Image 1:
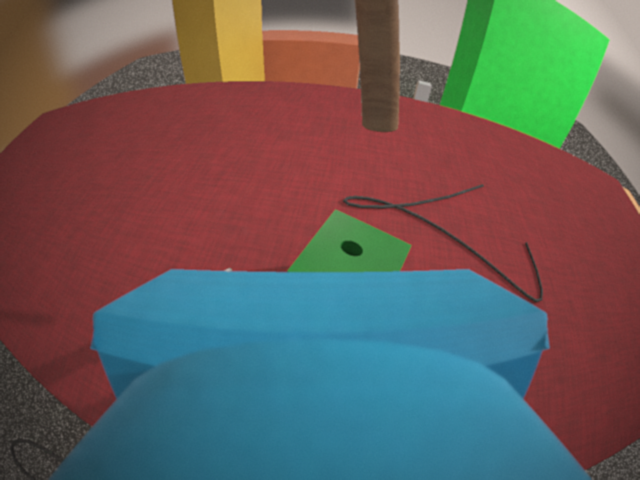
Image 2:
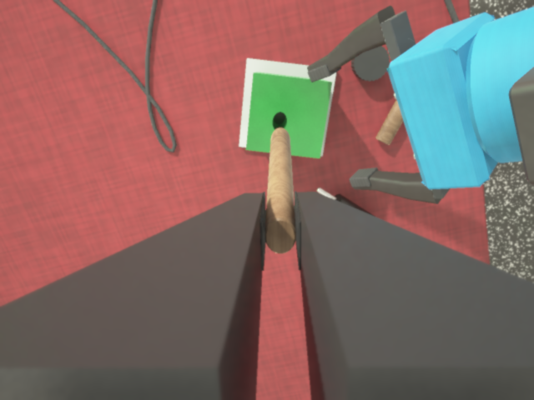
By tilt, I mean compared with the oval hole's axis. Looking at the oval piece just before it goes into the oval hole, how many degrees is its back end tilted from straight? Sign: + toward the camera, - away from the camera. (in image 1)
-2°

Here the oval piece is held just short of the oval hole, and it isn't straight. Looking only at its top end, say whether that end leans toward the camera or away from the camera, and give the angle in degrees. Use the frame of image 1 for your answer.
Away from the camera, 2°

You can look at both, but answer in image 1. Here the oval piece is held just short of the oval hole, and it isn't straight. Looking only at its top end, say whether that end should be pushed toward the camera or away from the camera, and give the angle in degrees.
Toward the camera, 2°

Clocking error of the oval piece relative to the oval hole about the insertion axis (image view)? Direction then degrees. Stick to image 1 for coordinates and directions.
CCW 8 deg

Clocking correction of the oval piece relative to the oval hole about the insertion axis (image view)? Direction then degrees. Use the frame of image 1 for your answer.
CW 8 deg

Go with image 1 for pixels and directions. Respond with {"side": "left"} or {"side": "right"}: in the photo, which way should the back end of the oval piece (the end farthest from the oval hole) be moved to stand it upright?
{"side": "right"}

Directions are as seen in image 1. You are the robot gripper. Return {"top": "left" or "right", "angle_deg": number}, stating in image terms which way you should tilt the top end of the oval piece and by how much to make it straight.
{"top": "right", "angle_deg": 10}

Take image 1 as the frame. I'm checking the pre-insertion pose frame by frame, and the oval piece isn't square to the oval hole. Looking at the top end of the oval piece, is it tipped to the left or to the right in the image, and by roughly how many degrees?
To the left, about 10°
